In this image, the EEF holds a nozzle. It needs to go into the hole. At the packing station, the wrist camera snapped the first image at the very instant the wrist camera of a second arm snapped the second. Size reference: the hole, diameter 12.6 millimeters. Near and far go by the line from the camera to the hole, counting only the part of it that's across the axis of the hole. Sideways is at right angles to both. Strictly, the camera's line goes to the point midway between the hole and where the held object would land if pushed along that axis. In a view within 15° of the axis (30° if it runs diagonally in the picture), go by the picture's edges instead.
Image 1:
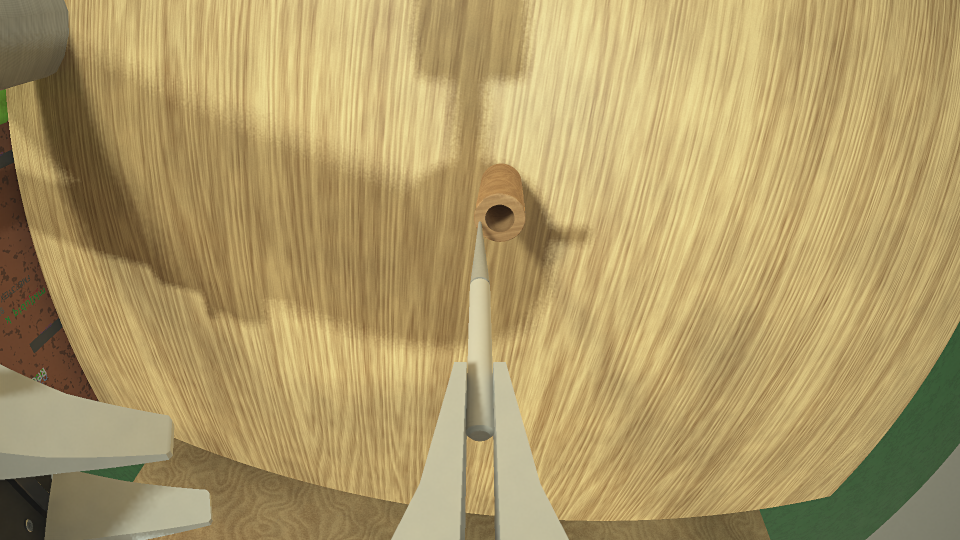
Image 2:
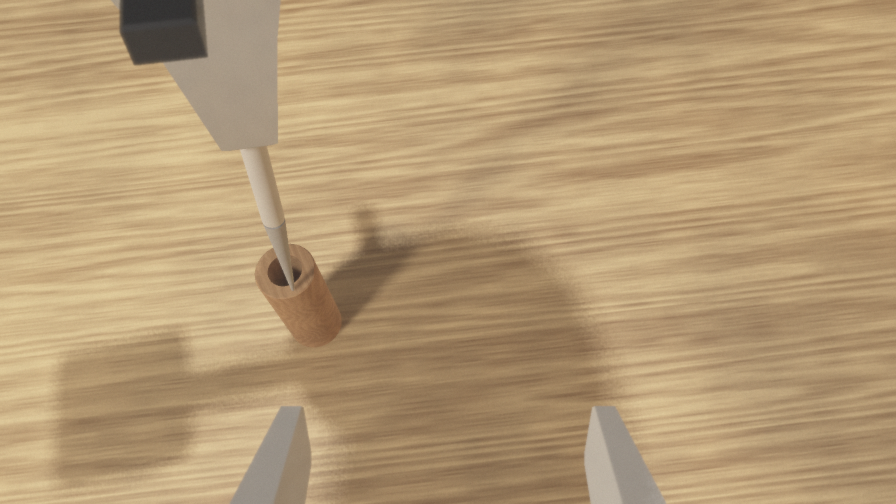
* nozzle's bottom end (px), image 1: [479, 222]
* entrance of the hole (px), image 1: [499, 218]
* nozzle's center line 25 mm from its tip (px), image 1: [479, 254]
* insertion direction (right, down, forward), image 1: [0.06, -0.47, 0.88]
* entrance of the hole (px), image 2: [284, 270]
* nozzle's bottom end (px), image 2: [293, 289]
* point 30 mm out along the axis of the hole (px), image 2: [261, 231]
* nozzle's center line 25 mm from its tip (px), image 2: [282, 252]
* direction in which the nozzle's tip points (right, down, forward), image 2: [-0.06, 0.52, 0.85]
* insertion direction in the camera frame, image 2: [0.04, 0.45, 0.89]
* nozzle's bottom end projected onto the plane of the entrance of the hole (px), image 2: [293, 289]
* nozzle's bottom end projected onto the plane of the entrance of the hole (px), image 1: [480, 222]
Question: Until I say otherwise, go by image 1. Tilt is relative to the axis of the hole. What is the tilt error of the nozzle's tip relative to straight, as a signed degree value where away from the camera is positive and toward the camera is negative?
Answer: -6°
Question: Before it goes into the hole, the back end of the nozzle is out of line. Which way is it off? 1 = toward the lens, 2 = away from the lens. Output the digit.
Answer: 2
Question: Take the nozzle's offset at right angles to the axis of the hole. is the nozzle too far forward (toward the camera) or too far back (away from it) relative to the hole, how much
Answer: too far back, 2.7 mm
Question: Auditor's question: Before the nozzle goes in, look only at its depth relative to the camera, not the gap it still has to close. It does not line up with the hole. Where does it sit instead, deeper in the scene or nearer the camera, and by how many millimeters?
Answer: Deeper in the scene, 2.7 mm
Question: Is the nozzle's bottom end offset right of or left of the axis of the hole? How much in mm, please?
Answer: 8.2 mm left
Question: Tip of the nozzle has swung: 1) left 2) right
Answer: 1
